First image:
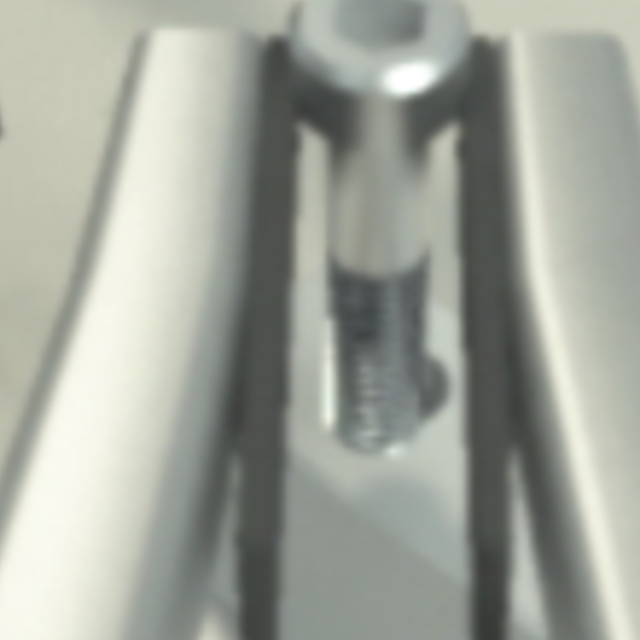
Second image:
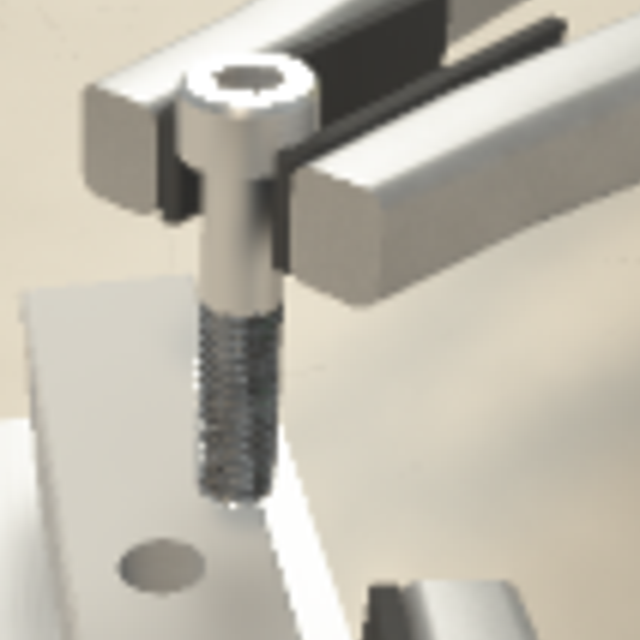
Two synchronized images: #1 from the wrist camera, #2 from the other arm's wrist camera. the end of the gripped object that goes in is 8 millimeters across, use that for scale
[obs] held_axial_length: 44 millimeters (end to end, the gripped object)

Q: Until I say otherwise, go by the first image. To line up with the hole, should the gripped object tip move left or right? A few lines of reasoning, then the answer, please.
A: Tip at (376, 418), hole at (400, 385)
Gap along the axis ≈ 6.2 mm
Pushed straight in, it lands at (374, 467)
Its miss has a component of 23.4 px left
Scale that way ≈ 12.0 px/mm
Offset = 23.4 / 12.0 = 2.0 mm
Answer: Right

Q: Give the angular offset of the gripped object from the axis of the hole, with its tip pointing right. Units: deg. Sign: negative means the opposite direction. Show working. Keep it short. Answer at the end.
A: Tip at (376, 418)
30 mm back along its center line: (378, 158)
If it were straight, that would be at (383, 146)
The difference has a component of 4.8 px left
At about 13.98 px/mm, that's 4.8 / 13.98 = 0.3 mm
Its tail end leans asin(0.3 / 30) = 1° that way, so its tip points right
Answer: 1

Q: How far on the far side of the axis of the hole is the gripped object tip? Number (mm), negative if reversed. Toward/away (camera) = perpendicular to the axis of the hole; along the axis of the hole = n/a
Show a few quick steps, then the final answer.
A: The first image: tip at (376, 418), hole at (400, 385)
The second image: tip at (235, 485), hole at (162, 566)
Let g be the gap along the axis, d the offset away from the first image's camera, and s the offset to the right in the first image
s ≈ -2.0 mm
In the first image it looks -2.7 mm out along the axis: 0.64 g + 0.77 d + 0.01 s = -2.7
In the second image it looks 7.8 mm out along the axis: 0.78 g - 0.44 d + 0.45 s = 7.8
Solving: g = 6.3 mm, d = -8.7 mm
Answer: -8.7

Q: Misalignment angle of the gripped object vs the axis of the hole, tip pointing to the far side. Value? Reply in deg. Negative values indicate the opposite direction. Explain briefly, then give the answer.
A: If it were straight, the gripped object would be seen about 39° from end-on
It's seen about 37° from end-on
Its tail end leans 39 - 37 = 2° to the near side, so its tip points to the far side
Answer: 2
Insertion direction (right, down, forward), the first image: [-0.02, 0.80, 0.60]
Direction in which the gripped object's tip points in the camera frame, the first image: [-0.01, 0.78, 0.63]
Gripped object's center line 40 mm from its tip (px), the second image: (247, 115)
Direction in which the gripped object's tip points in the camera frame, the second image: [0.04, 0.83, 0.56]
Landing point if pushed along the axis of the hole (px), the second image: (236, 534)
